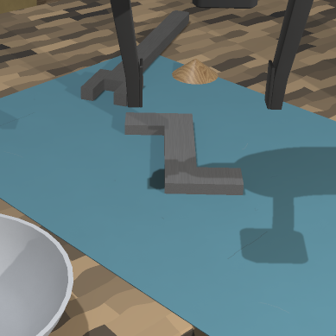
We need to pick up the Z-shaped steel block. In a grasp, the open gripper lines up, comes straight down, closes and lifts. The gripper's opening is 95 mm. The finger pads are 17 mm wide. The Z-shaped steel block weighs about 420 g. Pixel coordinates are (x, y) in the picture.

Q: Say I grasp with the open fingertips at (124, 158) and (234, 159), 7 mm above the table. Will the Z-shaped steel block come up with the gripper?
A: Yes
